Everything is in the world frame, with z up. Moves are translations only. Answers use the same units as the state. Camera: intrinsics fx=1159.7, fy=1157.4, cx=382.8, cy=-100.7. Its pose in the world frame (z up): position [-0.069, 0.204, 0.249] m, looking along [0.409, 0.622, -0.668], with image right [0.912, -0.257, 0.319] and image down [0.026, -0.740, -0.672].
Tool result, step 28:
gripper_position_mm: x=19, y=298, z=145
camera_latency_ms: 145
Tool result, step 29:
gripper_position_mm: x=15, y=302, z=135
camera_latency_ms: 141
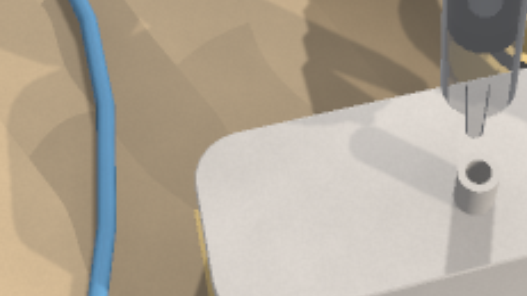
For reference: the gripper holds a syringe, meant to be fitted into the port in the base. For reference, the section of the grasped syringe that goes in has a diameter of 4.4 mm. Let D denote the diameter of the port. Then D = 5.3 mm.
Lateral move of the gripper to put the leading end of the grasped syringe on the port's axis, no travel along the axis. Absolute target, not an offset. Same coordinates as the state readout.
x=16, y=298, z=135
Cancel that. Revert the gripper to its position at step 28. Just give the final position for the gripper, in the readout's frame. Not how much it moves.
x=19, y=298, z=145
